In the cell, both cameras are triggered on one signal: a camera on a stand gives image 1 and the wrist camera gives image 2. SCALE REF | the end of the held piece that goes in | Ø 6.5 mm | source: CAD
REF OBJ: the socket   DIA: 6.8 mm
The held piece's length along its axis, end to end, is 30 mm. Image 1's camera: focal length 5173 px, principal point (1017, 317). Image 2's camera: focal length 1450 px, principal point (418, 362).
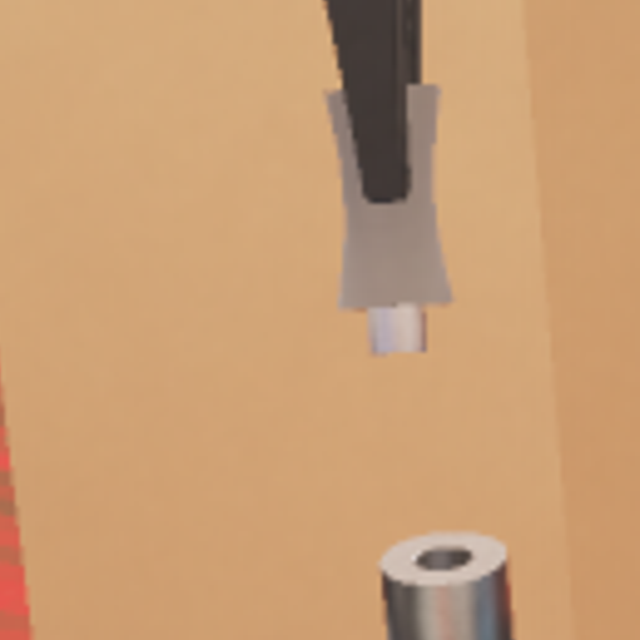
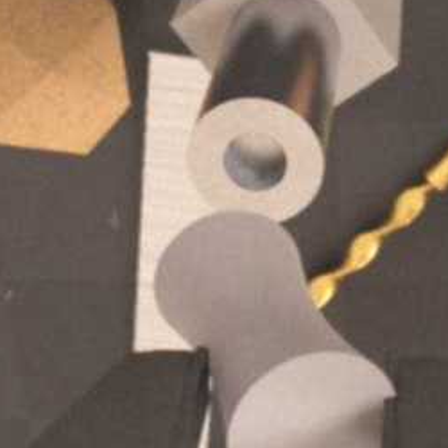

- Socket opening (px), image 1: (443, 558)
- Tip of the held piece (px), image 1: (398, 352)
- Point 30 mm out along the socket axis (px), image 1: (421, 314)
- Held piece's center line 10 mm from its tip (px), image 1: (393, 263)
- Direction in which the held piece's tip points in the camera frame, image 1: [0.06, 1.00, 0.00]
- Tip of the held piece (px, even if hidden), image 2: (213, 253)
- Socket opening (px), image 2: (254, 162)
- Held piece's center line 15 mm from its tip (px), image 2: (259, 333)
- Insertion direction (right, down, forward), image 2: [0.01, -0.53, 0.85]
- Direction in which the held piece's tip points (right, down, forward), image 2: [-0.36, -0.50, 0.79]
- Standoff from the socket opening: 25.9 mm
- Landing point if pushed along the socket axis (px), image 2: (245, 137)
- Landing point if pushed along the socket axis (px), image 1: (418, 563)
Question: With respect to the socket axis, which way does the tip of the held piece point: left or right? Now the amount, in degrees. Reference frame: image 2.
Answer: 20.9 degrees left
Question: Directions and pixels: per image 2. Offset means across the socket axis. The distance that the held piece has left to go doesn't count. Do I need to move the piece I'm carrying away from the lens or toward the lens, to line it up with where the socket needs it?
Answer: I need to move it away from the lens.
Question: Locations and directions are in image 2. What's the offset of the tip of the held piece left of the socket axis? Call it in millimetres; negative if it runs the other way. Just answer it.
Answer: 1.6
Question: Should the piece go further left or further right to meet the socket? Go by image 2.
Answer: right
